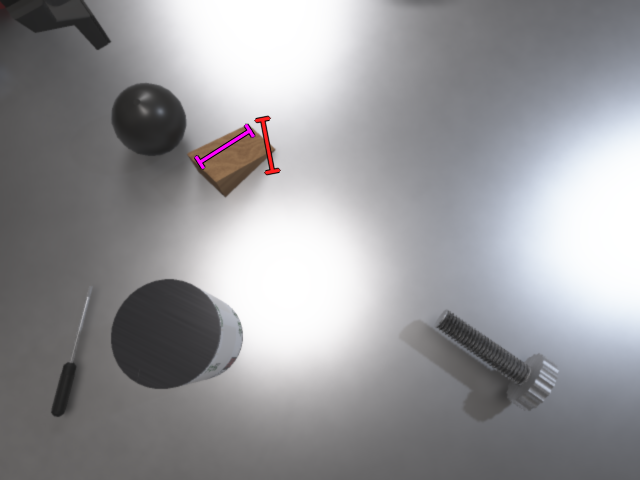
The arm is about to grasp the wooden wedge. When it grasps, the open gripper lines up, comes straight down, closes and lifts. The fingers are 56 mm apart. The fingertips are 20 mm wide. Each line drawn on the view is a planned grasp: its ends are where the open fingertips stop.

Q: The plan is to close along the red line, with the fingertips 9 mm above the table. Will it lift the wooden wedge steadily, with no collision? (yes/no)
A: no
